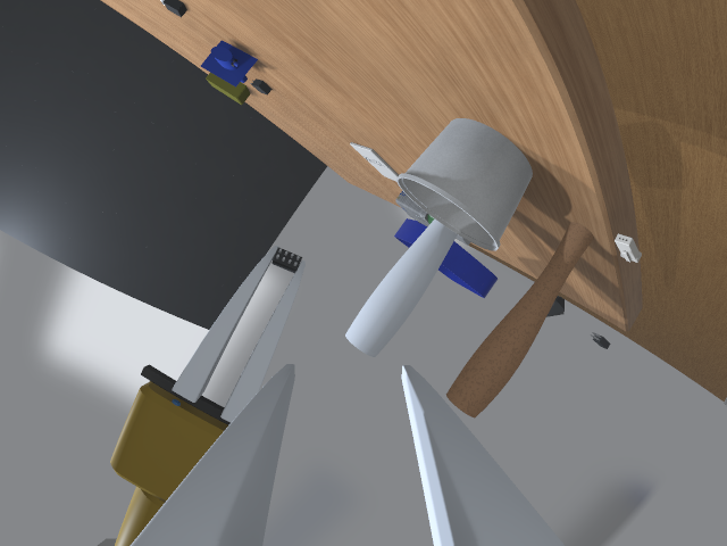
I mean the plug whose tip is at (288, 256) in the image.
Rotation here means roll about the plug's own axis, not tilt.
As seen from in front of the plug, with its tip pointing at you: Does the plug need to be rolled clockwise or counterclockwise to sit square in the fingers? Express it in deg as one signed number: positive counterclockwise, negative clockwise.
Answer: -7
